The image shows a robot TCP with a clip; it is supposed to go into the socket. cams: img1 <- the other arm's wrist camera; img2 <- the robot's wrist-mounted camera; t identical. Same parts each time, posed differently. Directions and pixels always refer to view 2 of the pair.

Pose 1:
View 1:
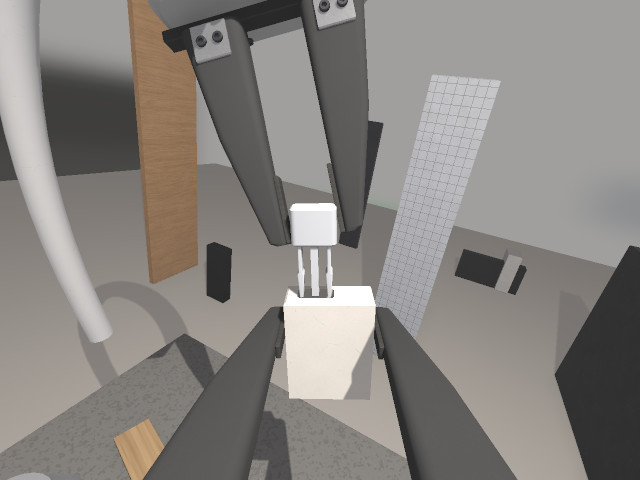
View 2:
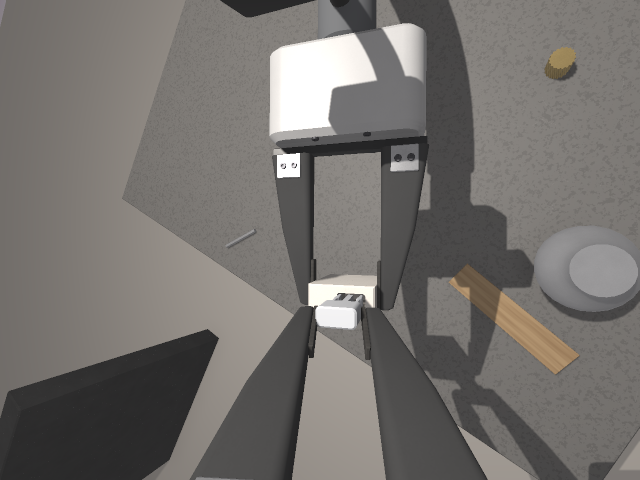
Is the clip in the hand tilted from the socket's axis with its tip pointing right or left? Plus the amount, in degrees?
0.6° left

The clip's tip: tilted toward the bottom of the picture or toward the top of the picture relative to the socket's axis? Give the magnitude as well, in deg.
0.0°

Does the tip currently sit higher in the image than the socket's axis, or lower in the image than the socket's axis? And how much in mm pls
0.0 mm
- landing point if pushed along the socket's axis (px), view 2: (350, 300)

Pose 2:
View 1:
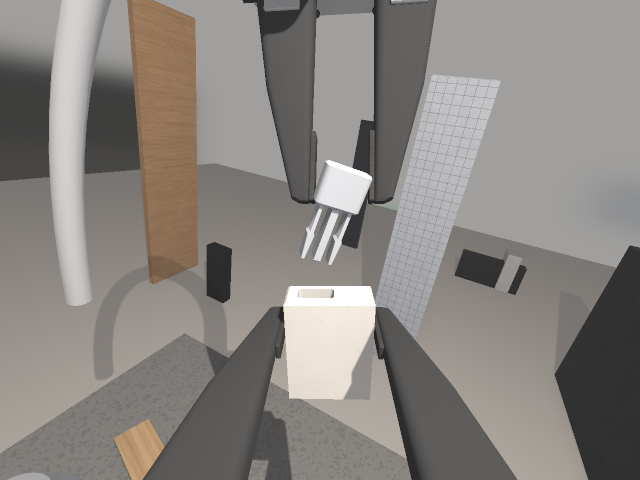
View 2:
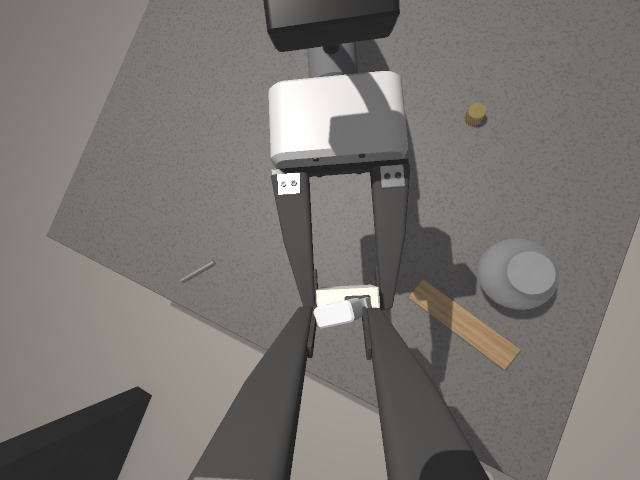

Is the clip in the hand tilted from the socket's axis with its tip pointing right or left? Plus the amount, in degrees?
20.2° right

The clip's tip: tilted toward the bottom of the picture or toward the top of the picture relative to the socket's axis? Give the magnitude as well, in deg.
0.8° up

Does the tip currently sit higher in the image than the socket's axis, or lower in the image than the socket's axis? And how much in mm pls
0.4 mm lower
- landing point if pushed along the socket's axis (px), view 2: (357, 302)

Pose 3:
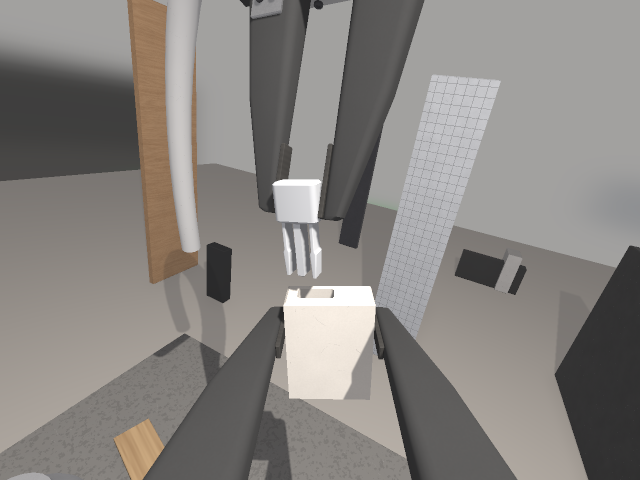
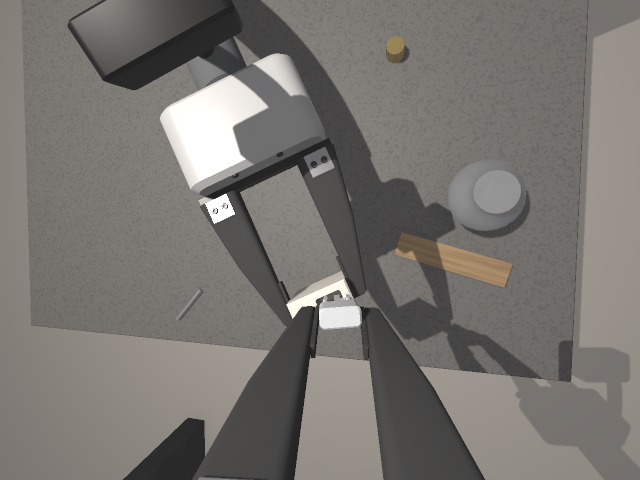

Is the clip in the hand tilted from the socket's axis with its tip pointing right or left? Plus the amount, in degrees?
2.8° left

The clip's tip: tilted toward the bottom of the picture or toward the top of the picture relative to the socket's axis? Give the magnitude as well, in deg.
0.6° down

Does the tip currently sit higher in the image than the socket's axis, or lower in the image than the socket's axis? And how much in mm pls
2.3 mm higher
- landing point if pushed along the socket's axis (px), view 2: (337, 297)

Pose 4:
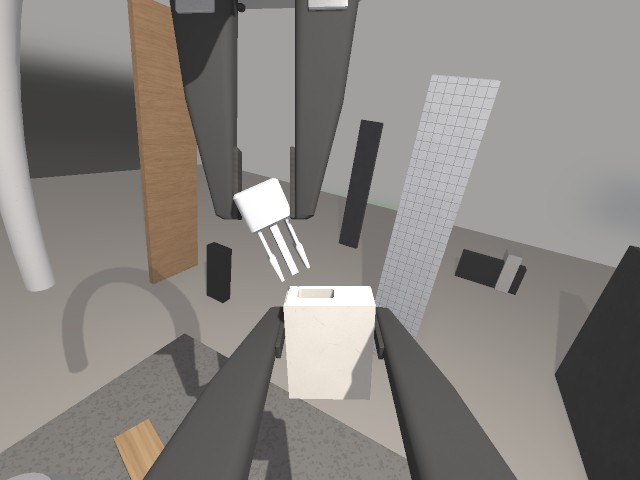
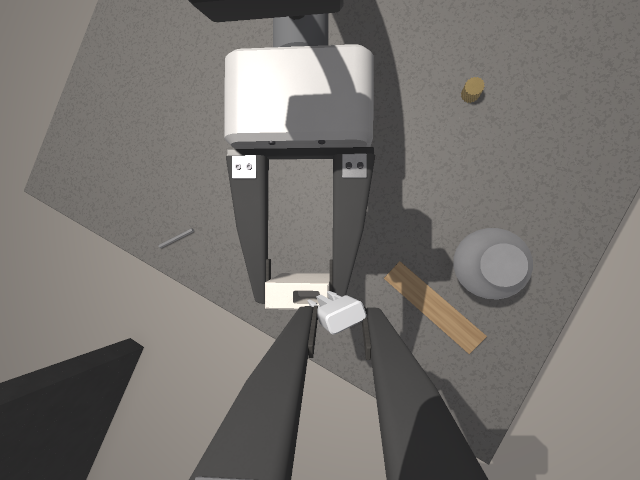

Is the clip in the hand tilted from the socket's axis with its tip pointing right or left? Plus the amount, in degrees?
20.8° left

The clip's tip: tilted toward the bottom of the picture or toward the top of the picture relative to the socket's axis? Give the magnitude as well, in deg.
0.4° down
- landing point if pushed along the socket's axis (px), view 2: (321, 297)
